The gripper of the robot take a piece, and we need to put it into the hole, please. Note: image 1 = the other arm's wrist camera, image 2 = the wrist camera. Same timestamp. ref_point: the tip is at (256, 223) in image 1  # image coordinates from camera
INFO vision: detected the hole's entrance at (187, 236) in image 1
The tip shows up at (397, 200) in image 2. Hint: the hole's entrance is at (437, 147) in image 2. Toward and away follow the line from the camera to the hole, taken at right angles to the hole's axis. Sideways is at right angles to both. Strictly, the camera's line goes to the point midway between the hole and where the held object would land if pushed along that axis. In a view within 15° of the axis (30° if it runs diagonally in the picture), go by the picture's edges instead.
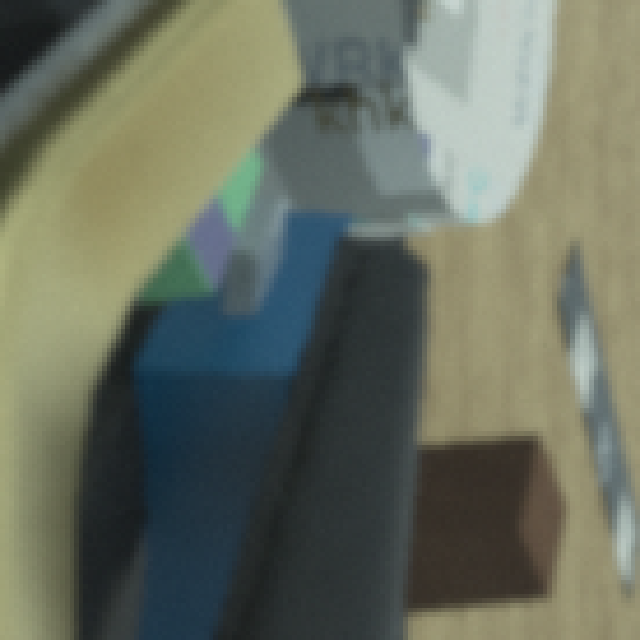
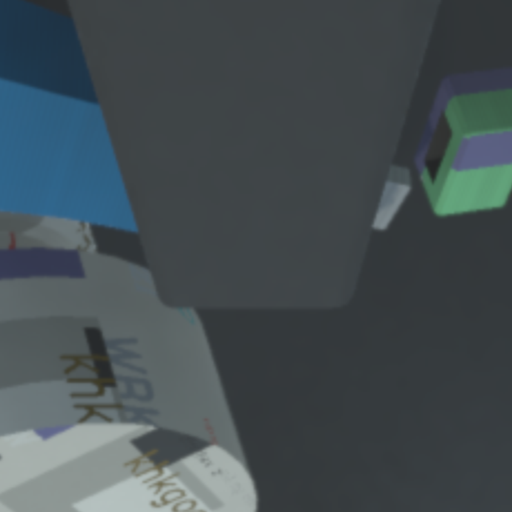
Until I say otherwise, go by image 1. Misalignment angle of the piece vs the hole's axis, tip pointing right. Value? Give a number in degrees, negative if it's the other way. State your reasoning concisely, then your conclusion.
Tip at (256, 223)
30 mm back along its center line: (234, 557)
If it were straight, that would be at (380, 478)
The difference has a component of 166.1 px left
At about 16.88 px/mm, that's 166.1 / 16.88 = 9.8 mm
Its tail end leans asin(9.8 / 30) = 19° that way, so its tip points right
So: 19

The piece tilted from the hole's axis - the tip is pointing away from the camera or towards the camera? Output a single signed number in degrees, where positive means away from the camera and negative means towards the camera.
1

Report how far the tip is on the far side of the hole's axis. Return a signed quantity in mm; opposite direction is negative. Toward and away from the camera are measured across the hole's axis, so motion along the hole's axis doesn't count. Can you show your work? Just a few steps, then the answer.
Image 1: tip at (256, 223), hole at (187, 236)
Image 2: tip at (397, 200), hole at (437, 147)
Let g be the gap along the axis, d the offset away from image 1's camera, and s the offset to the right in image 1
s ≈ 3.5 mm
In image 1 it looks 1.3 mm out along the axis: 0.73 g - 0.69 d + 0.02 s = 1.3
In image 2 it looks 3.6 mm out along the axis: 0.92 g + 0.39 d - 0.04 s = 3.6
Solving: g = 3.3 mm, d = 1.7 mm
So: 1.7
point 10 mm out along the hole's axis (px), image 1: (240, 335)
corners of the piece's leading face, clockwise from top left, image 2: (410, 169), (411, 186), (384, 229), (383, 212)
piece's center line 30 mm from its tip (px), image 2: (29, 114)
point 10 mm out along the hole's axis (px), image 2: (319, 163)
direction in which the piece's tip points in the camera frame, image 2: [0.95, 0.13, 0.29]
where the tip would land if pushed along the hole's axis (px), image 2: (435, 194)
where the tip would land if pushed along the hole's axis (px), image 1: (240, 189)

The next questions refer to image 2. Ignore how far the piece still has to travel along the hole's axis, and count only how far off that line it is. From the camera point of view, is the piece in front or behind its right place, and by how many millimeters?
Behind, 1.4 mm

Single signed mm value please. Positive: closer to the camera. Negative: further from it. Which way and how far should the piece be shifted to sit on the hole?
1.4
